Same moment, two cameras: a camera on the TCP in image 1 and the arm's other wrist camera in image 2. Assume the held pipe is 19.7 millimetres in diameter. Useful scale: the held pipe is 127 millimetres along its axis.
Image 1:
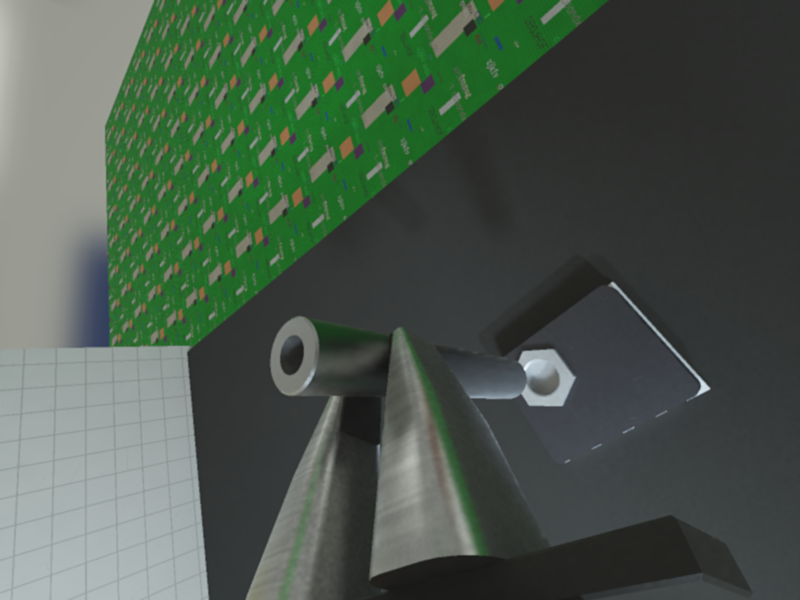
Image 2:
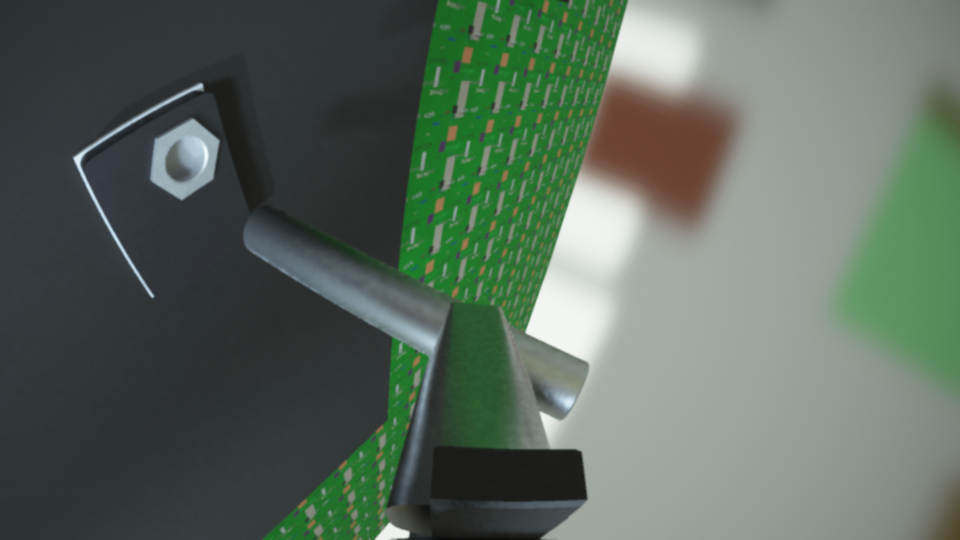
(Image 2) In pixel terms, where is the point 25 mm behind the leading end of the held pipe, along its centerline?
[306, 254]
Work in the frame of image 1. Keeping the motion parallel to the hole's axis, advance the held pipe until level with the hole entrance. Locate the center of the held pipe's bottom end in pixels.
[556, 369]
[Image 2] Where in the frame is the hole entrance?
[186, 160]
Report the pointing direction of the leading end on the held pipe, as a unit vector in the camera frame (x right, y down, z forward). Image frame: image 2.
[-0.89, -0.42, 0.18]
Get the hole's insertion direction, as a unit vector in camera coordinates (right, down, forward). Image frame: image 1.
[0.66, 0.07, 0.75]
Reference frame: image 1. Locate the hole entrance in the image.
[541, 377]
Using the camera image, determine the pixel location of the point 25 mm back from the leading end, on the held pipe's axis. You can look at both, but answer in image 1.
[484, 375]
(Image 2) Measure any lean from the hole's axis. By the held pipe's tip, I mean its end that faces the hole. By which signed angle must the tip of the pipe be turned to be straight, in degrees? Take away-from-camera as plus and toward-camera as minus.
+7°
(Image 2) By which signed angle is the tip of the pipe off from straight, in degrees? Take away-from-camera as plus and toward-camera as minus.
-7°
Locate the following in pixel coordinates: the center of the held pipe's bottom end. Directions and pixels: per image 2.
[262, 228]
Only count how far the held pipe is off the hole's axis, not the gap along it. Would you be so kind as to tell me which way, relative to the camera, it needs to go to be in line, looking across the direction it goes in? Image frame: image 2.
Toward the camera
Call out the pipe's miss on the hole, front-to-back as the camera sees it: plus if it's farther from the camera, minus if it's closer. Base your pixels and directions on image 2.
+9.8 mm
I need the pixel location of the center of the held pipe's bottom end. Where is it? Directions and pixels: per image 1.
[507, 378]
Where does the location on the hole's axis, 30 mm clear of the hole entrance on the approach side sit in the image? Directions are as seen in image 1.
[521, 381]
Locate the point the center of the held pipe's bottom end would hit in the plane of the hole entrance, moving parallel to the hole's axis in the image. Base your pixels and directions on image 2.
[192, 180]
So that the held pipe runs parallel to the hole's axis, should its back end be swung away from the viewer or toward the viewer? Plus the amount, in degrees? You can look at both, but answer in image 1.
3 degrees away
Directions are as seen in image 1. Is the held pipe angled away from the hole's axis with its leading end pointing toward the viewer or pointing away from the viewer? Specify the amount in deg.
3 degrees away
